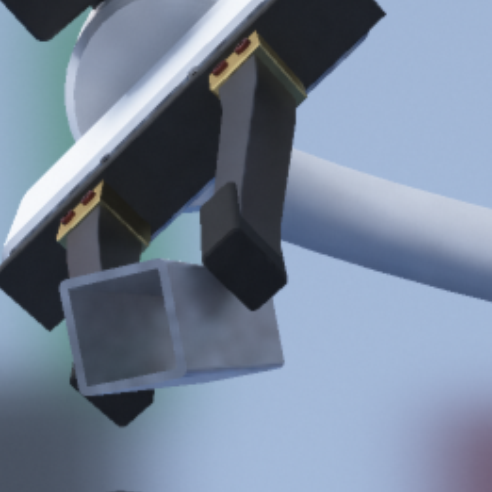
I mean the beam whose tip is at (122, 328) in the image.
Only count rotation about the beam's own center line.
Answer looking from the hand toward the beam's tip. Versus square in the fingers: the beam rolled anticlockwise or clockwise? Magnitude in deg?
anticlockwise, 29°
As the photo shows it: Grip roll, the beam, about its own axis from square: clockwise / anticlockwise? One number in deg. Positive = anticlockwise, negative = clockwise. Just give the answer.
-29
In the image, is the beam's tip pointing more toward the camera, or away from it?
toward
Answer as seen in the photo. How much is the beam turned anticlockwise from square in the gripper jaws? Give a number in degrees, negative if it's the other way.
-29
